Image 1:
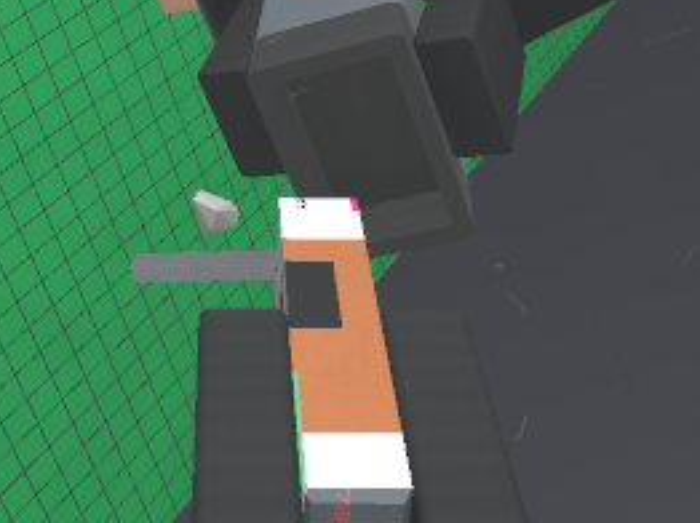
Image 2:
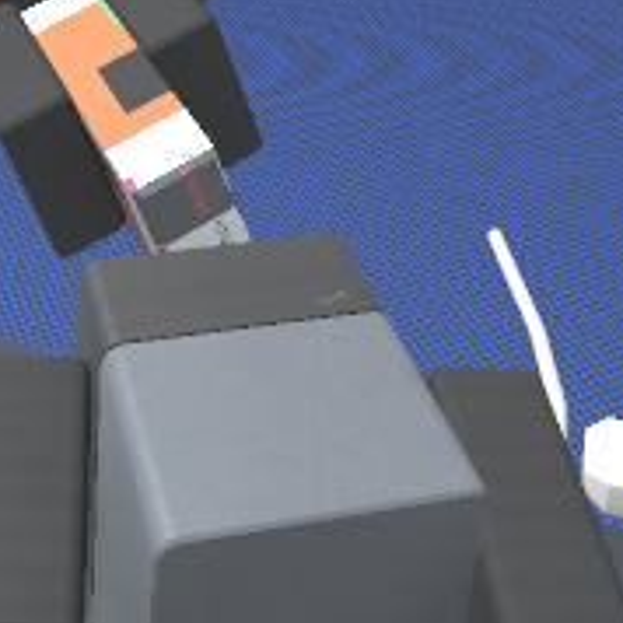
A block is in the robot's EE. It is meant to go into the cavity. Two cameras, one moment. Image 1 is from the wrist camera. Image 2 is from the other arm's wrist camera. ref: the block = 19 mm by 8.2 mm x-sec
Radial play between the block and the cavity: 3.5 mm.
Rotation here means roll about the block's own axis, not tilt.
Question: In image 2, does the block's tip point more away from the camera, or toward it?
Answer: Toward
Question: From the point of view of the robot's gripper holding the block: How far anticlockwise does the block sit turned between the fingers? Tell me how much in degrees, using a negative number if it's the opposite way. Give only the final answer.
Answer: 0
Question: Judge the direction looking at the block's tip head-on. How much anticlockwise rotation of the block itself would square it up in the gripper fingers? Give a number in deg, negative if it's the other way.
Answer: 0
